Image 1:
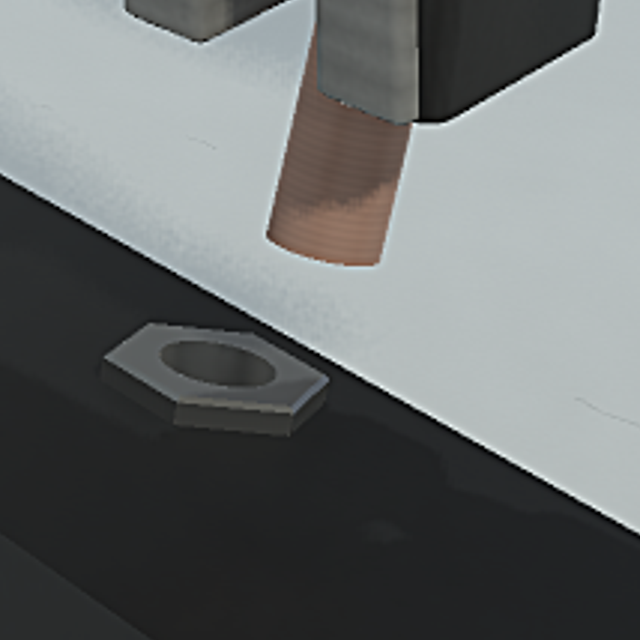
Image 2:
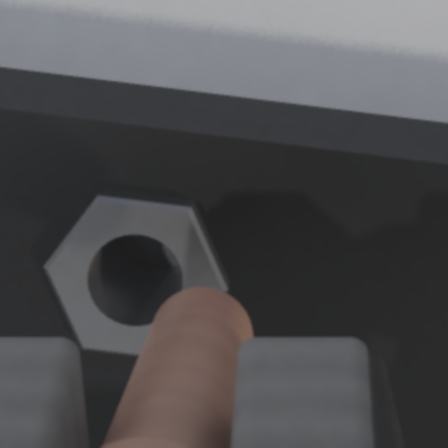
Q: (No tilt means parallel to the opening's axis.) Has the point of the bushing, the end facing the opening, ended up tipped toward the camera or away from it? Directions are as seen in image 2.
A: Away from it
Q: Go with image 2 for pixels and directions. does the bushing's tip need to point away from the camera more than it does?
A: no
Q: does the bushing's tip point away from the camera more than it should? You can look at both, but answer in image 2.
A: yes
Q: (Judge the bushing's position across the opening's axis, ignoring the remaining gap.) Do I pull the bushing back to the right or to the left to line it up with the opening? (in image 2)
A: left
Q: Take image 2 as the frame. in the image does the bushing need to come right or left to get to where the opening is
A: left
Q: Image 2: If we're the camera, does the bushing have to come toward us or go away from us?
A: away from us
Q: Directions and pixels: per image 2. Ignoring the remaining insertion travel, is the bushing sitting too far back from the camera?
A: No.
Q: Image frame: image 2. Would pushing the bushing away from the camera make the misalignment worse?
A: No
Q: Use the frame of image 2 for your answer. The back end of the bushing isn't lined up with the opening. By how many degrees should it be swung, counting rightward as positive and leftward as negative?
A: +2°
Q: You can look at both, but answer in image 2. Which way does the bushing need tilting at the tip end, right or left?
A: Left
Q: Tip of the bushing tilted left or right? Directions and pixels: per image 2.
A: Right
